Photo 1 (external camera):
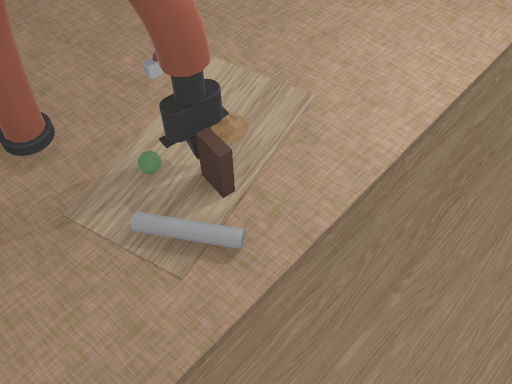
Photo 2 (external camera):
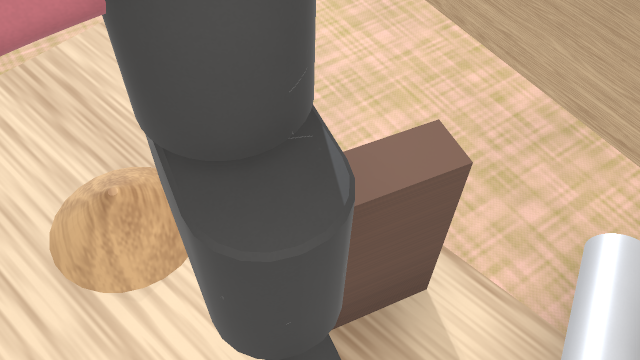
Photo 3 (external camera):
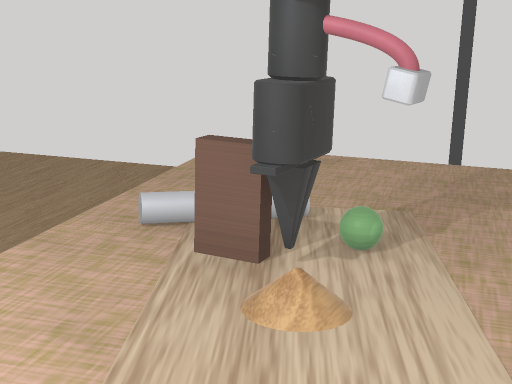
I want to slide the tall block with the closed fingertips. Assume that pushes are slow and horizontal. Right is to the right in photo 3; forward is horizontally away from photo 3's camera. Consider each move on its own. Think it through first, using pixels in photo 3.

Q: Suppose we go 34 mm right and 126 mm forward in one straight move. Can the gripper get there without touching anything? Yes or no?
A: Path of the gripper's tip: (289, 247) to (318, 209)
Height above the table: 14 mm to 14 mm
After 9 mm, the body of the gripper hits the tall block at (261, 152).
Answer: No

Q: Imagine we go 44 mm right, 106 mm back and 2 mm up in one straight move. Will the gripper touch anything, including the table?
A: Path of the gripper's tip: (289, 247) to (362, 295)
Height above the table: 14 mm to 16 mm
Nothing is in the way.
Answer: No
